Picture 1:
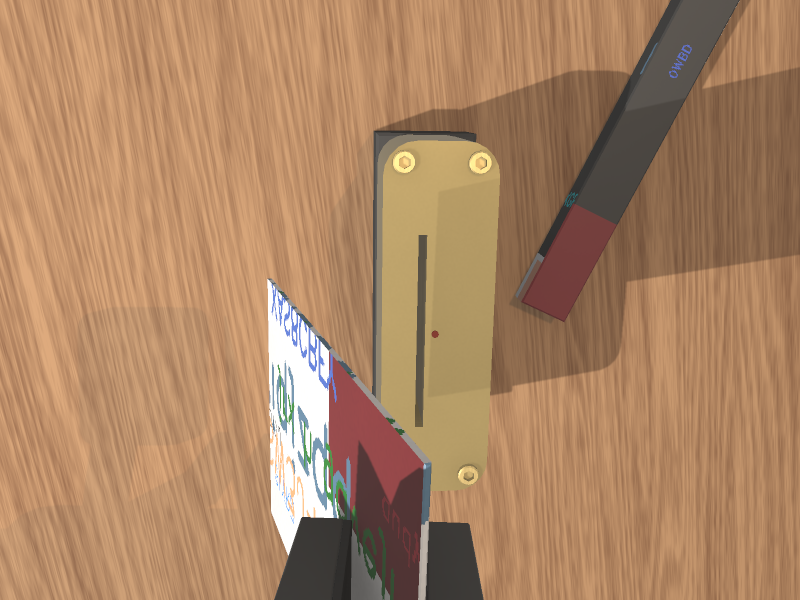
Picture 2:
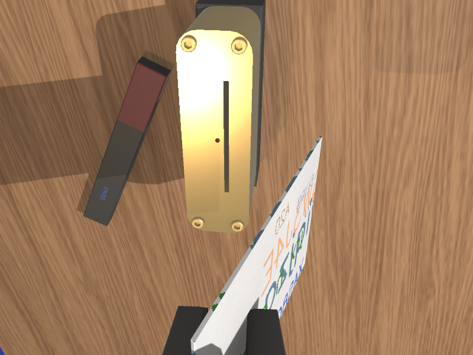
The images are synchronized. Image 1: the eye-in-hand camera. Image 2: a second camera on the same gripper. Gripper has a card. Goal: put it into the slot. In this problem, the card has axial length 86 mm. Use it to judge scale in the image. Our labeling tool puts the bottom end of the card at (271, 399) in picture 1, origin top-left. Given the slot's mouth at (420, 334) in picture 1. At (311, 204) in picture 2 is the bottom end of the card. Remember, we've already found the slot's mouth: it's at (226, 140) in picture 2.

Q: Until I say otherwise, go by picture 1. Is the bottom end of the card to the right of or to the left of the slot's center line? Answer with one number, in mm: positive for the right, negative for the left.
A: -36.5
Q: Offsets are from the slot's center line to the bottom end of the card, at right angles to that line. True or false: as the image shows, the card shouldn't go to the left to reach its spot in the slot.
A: True
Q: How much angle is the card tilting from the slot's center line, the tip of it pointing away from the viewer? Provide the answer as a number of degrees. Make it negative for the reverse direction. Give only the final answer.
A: -1
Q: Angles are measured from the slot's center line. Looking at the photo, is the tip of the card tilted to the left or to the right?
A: To the left.
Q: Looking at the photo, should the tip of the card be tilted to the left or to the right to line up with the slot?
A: To the right.
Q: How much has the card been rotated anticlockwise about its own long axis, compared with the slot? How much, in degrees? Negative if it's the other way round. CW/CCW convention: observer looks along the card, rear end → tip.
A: -1
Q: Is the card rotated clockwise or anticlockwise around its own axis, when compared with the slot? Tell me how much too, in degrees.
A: 1° clockwise
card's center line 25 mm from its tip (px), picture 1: (297, 449)
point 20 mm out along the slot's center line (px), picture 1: (427, 357)
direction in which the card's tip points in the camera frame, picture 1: [-0.35, -0.25, 0.90]
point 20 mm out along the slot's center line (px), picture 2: (219, 163)
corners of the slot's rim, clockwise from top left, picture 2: (223, 81), (228, 81), (229, 192), (224, 191)
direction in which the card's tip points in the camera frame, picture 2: [0.40, -0.48, 0.78]
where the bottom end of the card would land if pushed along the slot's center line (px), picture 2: (309, 143)
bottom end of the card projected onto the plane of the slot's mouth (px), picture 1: (288, 338)
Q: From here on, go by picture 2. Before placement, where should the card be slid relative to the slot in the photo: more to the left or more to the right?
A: It should be slid more to the left.
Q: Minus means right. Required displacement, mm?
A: 36.4 mm
